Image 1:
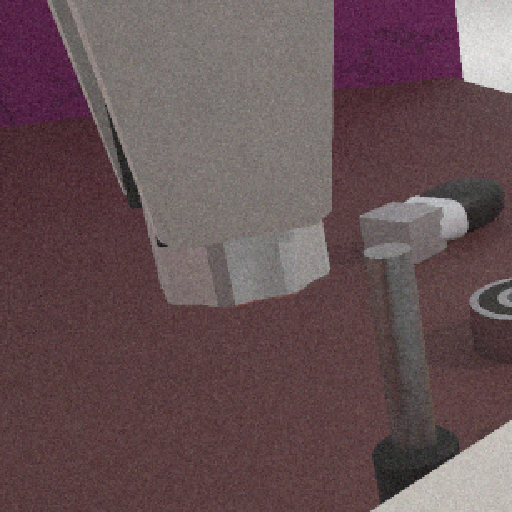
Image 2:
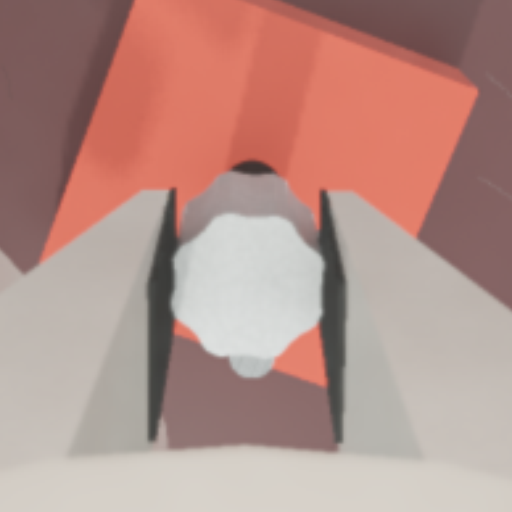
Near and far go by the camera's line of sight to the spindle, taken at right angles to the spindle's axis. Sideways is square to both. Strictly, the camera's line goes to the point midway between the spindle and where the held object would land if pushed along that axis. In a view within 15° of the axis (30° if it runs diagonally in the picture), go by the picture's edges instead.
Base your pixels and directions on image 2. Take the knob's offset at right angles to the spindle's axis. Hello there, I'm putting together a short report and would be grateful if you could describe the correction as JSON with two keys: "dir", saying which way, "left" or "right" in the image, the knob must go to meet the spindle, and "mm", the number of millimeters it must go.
{"dir": "right", "mm": 0.7}

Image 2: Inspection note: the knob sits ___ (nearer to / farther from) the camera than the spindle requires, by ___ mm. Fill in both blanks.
Nearer to, 16.3 mm
